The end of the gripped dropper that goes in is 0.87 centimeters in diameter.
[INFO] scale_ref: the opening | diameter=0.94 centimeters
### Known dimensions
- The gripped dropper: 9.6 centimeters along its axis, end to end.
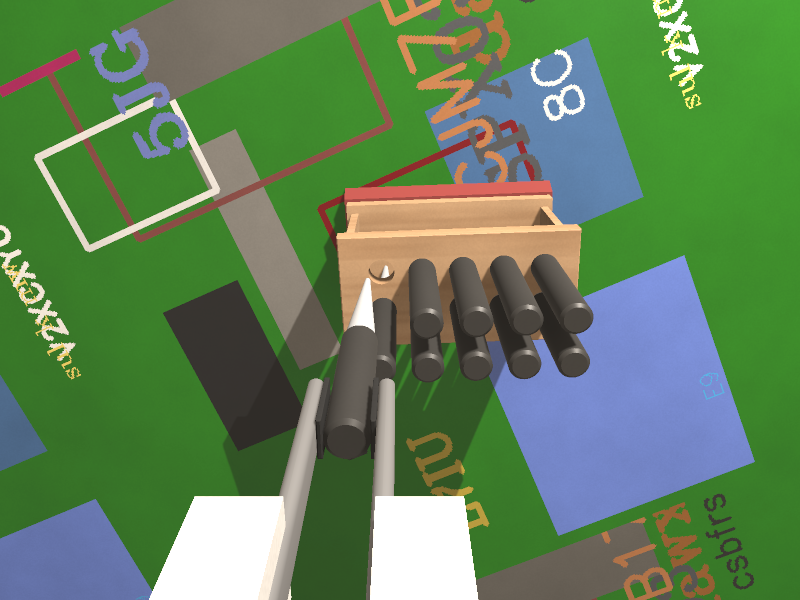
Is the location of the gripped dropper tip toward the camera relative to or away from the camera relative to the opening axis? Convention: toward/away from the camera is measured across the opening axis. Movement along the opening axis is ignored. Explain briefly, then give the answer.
Tip at (367, 280), opening at (381, 272)
Gap along the axis ≈ 14.9 mm
Pushed straight in, it lands at (369, 266)
Its miss has a component of 4.8 px toward the camera
Scale that way ≈ 2.62 px/mm
Offset = 4.8 / 2.62 = 1.8 mm
So: Toward
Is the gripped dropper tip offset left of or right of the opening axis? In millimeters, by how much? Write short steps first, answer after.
Tip at (367, 280), opening at (381, 272)
Gap along the axis ≈ 14.9 mm
Pushed straight in, it lands at (369, 266)
Its miss has a component of 12.4 px left
Scale that way ≈ 2.78 px/mm
Offset = 12.4 / 2.78 = 4.5 mm
So: 4.5 mm left
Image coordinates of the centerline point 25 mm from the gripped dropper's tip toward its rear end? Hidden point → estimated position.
(364, 308)
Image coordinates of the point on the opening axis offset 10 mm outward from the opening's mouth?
(380, 281)
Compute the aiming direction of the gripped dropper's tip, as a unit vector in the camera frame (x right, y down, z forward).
[0.00, -0.37, 0.93]
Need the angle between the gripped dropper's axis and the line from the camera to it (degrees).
20
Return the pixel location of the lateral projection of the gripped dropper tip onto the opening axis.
(380, 286)
